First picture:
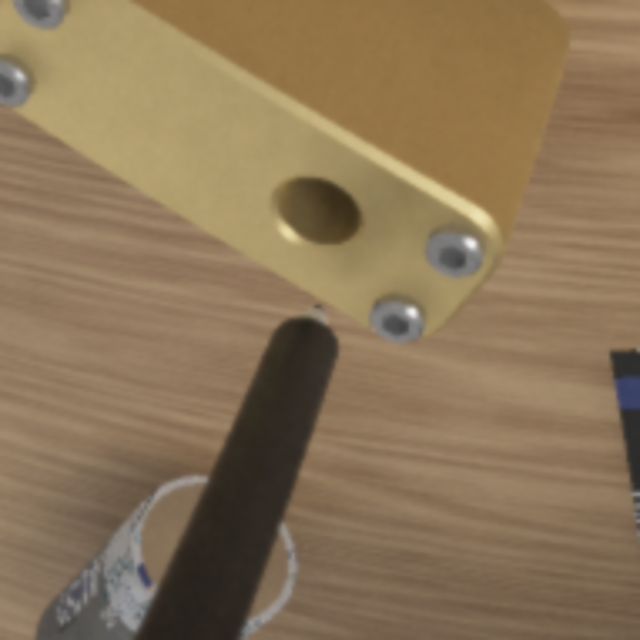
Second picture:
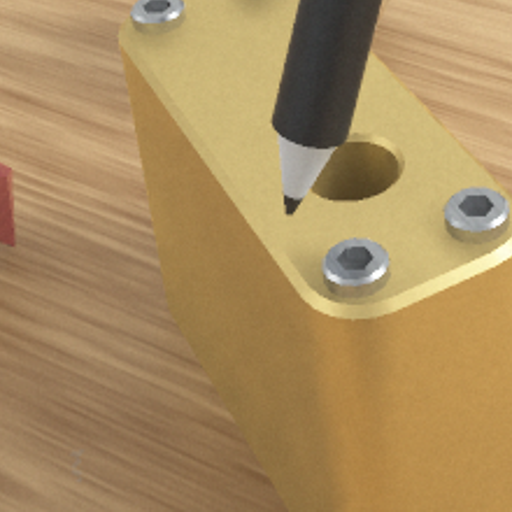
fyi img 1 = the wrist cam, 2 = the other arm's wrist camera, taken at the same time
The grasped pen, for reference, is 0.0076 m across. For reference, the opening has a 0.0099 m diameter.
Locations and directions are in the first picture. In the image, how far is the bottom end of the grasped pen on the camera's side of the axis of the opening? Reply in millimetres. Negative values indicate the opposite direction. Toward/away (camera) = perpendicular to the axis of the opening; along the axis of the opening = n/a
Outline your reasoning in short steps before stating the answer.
The first picture: leading end at (319, 307), opening at (316, 215)
The second picture: leading end at (289, 213), opening at (351, 166)
Let g be the gap along the axis, d the offset away from the first picture's camera, and s the offset to the right in the first picture
s ≈ 5.1 mm
In the first picture it looks 9.4 mm out along the axis: 0.7 g + 0.72 d - 0.02 s = 9.4
In the second picture it looks -3.8 mm out along the axis: 0.78 g - 0.31 d - 0.54 s = -3.8
Solving: g = 2.8 mm, d = 10.5 mm
Final answer: -10.5

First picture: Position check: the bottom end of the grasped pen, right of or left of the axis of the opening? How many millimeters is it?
5.1 mm right

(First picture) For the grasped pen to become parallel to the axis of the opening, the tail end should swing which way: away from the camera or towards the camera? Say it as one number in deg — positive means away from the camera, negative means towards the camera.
19

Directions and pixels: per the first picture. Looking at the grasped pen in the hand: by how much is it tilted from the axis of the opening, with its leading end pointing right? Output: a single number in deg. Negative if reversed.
-3
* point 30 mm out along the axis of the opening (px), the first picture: (211, 404)
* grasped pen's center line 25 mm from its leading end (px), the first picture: (276, 419)
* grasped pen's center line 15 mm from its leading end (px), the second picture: (321, 79)
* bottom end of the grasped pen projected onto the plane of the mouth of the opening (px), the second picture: (292, 235)
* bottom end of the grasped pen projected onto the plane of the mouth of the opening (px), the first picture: (327, 291)

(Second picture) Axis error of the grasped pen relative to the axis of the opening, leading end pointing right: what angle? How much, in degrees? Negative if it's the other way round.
-18

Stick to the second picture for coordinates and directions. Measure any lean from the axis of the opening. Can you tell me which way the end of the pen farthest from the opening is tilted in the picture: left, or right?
Right
